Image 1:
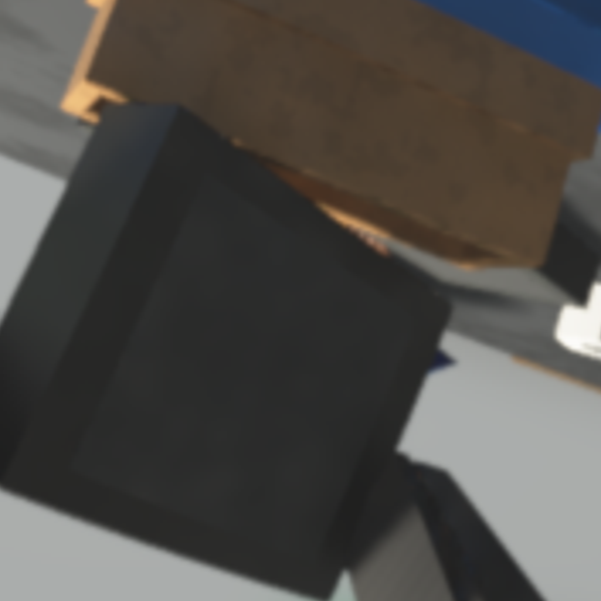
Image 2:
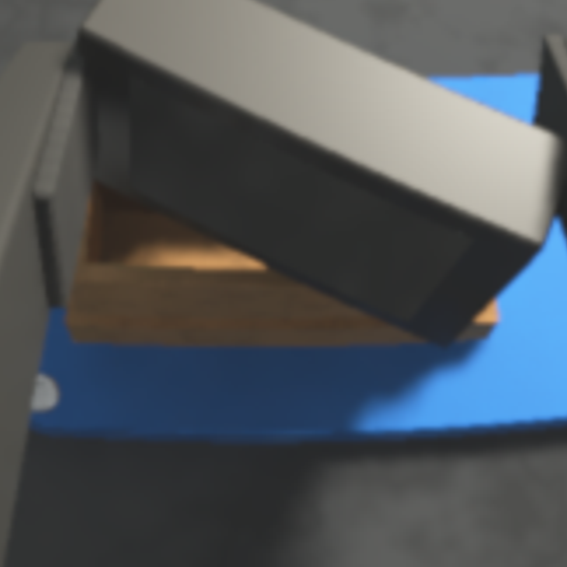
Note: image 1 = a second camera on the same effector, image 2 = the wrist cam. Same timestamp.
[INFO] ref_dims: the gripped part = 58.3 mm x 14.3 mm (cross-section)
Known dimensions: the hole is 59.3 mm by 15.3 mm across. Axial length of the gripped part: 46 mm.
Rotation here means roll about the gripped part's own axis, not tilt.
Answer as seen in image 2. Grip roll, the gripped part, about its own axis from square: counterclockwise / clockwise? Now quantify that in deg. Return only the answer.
Clockwise, 27 deg
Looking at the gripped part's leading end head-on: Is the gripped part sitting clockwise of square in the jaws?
No
